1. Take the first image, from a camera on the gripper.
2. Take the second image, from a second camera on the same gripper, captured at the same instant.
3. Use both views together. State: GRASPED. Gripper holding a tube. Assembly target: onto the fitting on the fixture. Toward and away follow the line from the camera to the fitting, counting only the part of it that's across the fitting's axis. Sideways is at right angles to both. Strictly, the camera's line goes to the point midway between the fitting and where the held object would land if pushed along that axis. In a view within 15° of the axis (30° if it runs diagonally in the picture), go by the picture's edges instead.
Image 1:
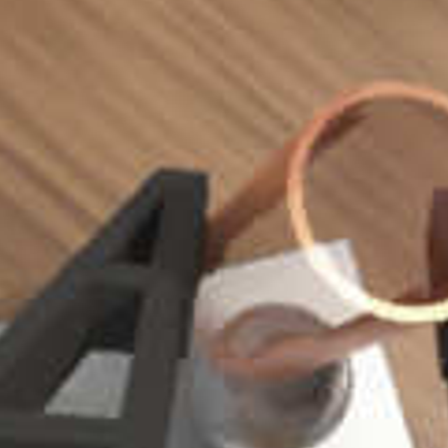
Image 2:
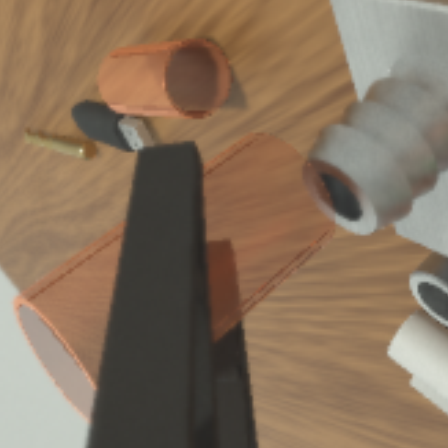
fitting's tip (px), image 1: x=286, y=370
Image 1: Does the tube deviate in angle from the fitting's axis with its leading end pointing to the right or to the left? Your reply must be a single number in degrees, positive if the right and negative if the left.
-9
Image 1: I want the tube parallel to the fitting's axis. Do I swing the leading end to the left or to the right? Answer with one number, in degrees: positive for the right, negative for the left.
9
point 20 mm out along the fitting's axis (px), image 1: x=316, y=343
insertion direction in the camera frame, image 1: [-0.10, 0.30, 0.95]
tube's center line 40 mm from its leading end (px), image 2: x=74, y=354
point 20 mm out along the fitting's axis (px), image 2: x=243, y=288
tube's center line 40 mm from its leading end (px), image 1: x=395, y=205
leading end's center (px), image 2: x=284, y=190
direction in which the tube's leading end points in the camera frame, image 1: [-0.25, 0.28, 0.92]
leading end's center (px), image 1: x=263, y=291
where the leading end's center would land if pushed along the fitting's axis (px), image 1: x=260, y=295
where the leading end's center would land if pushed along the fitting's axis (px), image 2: x=295, y=180
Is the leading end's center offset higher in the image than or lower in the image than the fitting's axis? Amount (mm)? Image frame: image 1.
higher, 8.6 mm
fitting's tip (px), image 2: x=338, y=197
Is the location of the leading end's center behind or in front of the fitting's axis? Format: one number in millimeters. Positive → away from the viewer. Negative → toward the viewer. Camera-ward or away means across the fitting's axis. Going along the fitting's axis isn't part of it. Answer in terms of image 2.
6.6
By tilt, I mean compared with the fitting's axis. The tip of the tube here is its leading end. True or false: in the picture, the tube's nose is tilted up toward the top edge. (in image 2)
False
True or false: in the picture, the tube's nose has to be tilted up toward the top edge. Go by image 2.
True
